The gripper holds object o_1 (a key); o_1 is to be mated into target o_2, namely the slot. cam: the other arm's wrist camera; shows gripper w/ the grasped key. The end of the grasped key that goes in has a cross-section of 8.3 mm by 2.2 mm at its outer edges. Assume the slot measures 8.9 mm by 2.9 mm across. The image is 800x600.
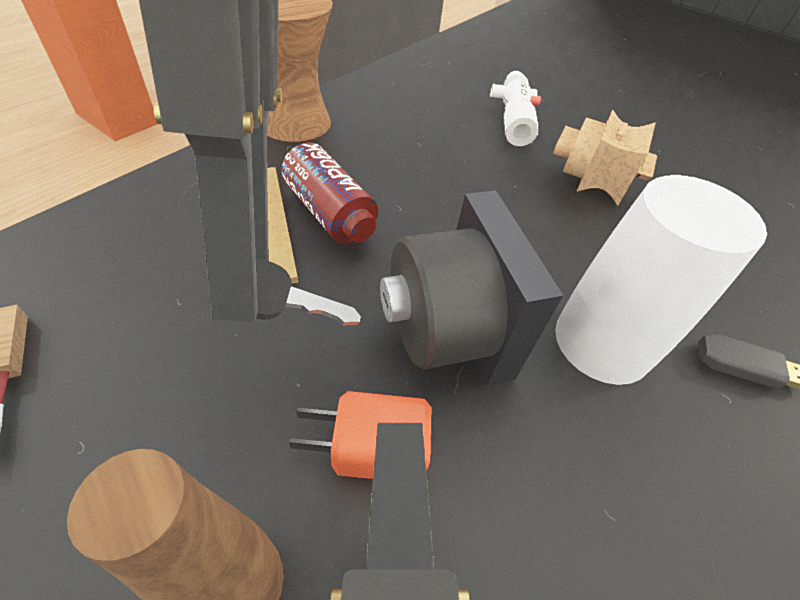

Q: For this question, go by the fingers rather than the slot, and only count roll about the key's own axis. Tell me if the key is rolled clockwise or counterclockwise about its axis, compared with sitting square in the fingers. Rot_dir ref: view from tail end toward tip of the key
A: clockwise

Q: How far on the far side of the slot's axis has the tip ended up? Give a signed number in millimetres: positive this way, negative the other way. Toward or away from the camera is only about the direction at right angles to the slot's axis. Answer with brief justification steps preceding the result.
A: Tip at [358, 320], slot at [385, 300]
Gap along the axis ≈ 17.2 mm
Pushed straight in, it lands at [403, 313]
Its miss has a component of 15.2 px closer to the camera
Scale that way ≈ 0.55 px/mm
Offset = 15.2 / 0.55 = 27.6 mm
Answer: -27.6

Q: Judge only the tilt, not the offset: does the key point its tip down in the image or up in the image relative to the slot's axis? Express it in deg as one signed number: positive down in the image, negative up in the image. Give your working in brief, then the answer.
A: Tip at [358, 320]
30 mm back along its center line: [279, 294]
If it were straight, that would be at [276, 334]
The difference has a component of 39.3 px up in the image
At about 2.83 px/mm, that's 39.3 / 2.83 = 13.9 mm
Its tail end leans asin(13.9 / 30) = 28° that way, so its tip points down in the image
Answer: 28

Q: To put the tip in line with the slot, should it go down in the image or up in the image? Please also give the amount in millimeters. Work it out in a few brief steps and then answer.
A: Tip at [358, 320], slot at [385, 300]
Gap along the axis ≈ 17.2 mm
Pushed straight in, it lands at [403, 313]
Its miss has a component of 15.4 px down in the image
Scale that way ≈ 2.44 px/mm
Offset = 15.4 / 2.44 = 6.3 mm
Answer: 6.3 mm up
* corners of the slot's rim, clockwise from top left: [383, 290], [388, 306], [388, 310], [382, 294]
